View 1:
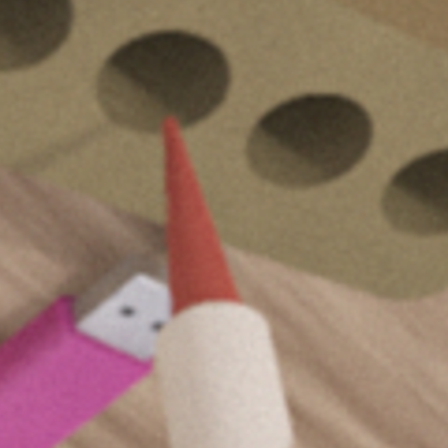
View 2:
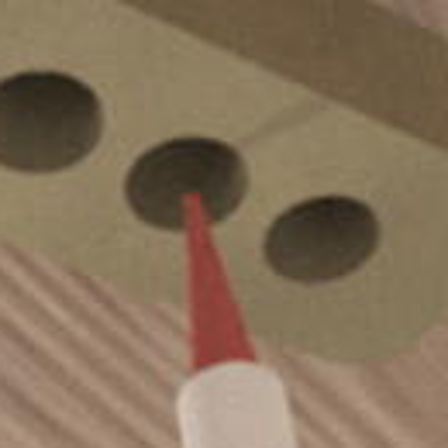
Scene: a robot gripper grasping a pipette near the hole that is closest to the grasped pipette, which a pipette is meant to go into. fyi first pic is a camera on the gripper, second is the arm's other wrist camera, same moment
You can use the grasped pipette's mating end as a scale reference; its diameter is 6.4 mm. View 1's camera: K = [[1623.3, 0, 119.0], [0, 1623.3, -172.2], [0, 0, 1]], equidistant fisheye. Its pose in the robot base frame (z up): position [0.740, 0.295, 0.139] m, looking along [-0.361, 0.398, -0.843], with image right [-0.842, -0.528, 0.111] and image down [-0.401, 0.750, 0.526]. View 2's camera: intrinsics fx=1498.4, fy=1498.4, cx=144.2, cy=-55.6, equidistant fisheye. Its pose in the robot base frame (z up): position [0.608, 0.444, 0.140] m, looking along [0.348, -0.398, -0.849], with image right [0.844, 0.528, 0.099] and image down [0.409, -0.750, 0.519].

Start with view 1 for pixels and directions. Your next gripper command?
It's lined up and straight, so push it straight in.
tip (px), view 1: [169, 122]
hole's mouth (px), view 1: [163, 83]
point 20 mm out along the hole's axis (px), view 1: [195, 239]
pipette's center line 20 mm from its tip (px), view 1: [200, 284]
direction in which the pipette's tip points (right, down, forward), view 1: [-0.10, -0.52, 0.85]
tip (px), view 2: [191, 197]
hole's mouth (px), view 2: [187, 185]
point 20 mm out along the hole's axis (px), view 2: [213, 328]
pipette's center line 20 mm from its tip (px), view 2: [220, 345]
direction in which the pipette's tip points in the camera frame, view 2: [-0.10, -0.52, 0.85]
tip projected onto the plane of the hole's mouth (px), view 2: [186, 173]
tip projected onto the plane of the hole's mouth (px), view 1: [164, 96]
